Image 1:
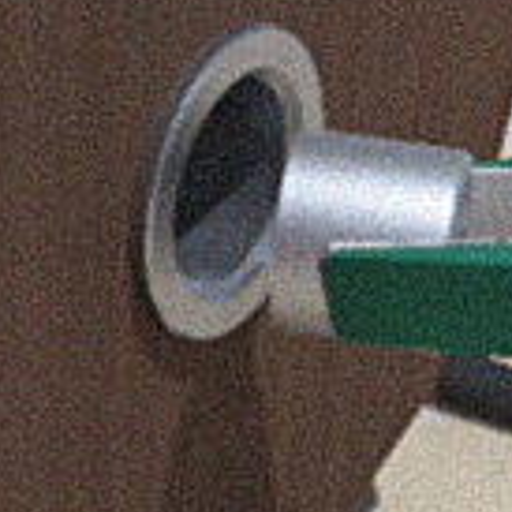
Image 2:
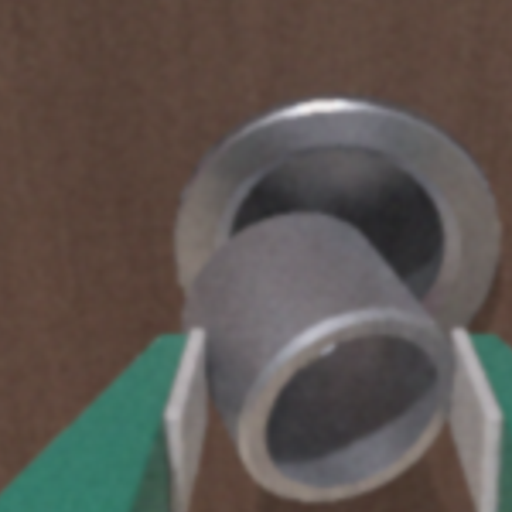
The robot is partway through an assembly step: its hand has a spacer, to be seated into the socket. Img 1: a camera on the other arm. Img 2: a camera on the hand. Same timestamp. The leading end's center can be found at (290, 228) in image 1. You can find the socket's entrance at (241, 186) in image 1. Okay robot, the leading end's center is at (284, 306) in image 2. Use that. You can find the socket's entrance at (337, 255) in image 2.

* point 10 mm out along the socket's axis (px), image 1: (312, 209)
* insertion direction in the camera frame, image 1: [-0.88, -0.31, 0.36]
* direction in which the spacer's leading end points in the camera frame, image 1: [-0.99, -0.15, 0.05]
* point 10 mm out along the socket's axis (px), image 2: (339, 303)
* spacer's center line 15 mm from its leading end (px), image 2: (336, 386)
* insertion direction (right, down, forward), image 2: [0.00, -0.56, 0.83]
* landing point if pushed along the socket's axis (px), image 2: (285, 256)
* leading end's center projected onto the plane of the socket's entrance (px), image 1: (212, 203)
